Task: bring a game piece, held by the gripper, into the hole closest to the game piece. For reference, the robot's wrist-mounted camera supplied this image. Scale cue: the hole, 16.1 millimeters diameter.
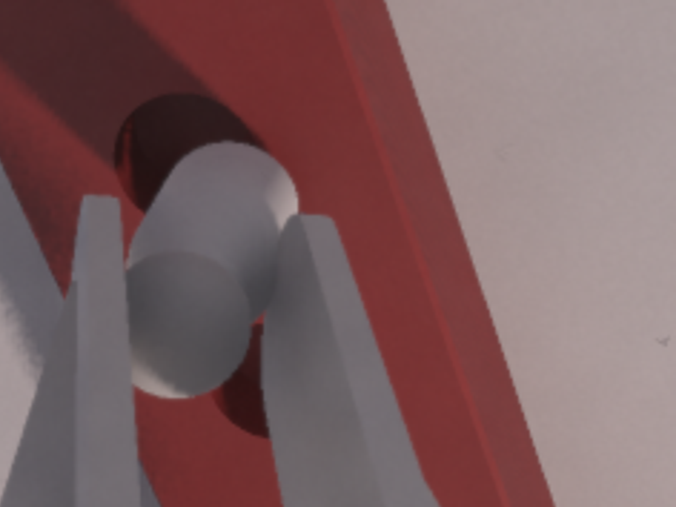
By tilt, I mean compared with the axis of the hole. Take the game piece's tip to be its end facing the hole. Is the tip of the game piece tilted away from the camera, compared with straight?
Yes

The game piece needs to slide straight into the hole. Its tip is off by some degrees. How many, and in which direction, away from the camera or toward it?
6 degrees, away from the camera.

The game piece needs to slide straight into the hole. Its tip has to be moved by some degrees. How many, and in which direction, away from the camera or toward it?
6 degrees, toward the camera.

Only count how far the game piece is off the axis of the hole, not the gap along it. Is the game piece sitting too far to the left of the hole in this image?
No

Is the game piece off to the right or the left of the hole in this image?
The right

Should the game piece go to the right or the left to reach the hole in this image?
The left

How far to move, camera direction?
2 mm toward the camera.

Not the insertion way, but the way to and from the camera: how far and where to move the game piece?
2 mm closer to the camera

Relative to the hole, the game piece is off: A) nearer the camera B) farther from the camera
B
